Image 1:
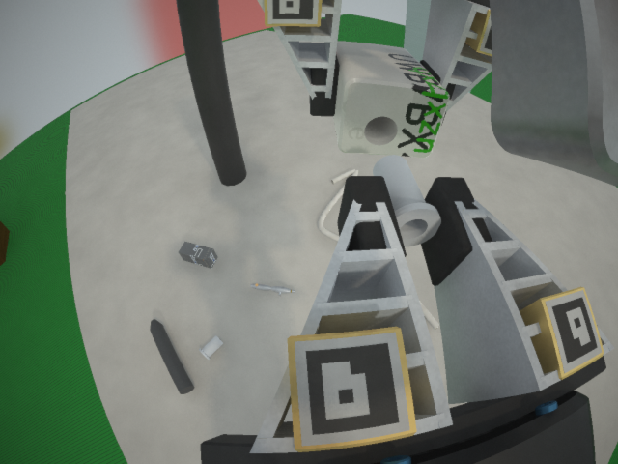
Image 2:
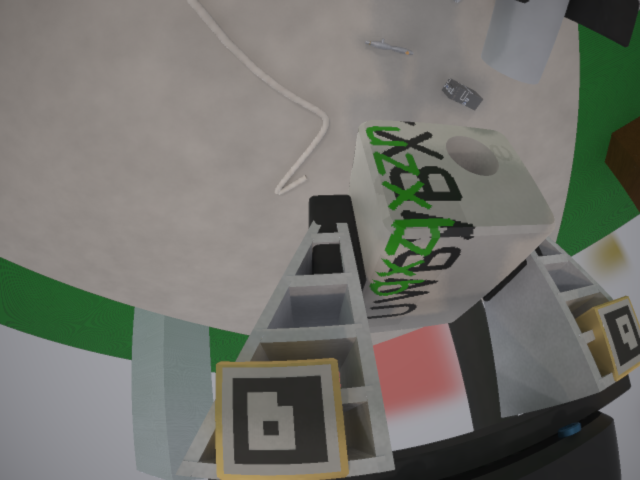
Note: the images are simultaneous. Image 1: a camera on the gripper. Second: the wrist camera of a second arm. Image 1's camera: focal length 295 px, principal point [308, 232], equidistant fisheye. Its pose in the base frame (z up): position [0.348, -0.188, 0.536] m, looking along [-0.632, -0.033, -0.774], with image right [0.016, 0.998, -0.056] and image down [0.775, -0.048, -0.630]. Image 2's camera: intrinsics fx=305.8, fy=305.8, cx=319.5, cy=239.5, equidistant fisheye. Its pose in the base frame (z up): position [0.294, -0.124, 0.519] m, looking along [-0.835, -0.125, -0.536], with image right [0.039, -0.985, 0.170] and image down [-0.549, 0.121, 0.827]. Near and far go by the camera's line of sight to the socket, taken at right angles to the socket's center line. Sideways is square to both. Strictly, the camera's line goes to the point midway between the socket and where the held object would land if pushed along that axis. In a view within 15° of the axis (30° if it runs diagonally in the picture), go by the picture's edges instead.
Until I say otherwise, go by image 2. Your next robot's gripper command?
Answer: Tilt the grasped bushing's rear end 2 degrees right, pivoting on its tip. Shift the grasped bushing 2 mm toward the camera. Then slide it straight in.
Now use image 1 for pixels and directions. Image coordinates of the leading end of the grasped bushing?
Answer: [390, 169]
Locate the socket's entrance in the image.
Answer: [381, 131]
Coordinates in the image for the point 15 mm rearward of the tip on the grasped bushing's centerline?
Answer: [404, 204]
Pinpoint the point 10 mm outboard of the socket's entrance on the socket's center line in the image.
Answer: [387, 147]
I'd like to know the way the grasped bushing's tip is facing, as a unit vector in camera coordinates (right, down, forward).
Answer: [-0.07, -0.77, 0.63]
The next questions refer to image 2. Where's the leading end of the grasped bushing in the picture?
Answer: [510, 67]
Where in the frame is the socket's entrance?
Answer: [473, 154]
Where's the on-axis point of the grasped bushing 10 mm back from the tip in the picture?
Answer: [527, 17]
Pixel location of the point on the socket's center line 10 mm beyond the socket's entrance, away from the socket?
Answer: [491, 115]
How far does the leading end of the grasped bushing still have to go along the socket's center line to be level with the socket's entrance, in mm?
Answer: 20 mm
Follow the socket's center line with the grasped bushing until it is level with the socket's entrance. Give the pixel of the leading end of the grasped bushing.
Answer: [473, 150]
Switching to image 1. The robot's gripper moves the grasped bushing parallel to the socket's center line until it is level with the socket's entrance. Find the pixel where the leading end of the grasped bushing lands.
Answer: [378, 134]
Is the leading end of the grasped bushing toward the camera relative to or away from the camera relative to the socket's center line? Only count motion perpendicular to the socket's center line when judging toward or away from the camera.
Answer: away
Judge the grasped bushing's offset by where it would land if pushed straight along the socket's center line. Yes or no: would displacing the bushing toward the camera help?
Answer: Yes
